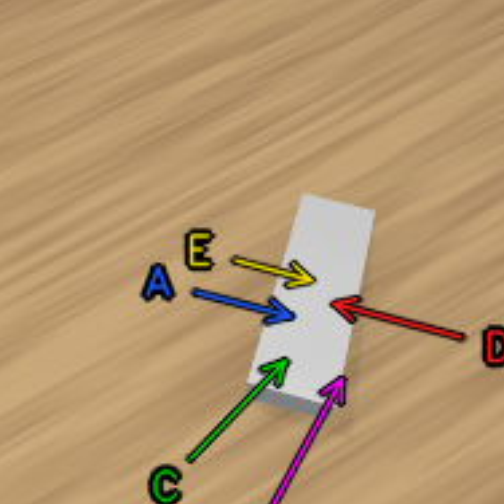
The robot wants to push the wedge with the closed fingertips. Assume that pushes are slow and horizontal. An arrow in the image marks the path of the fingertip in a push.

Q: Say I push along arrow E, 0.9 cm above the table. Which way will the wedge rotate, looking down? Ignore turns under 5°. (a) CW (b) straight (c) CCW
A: a
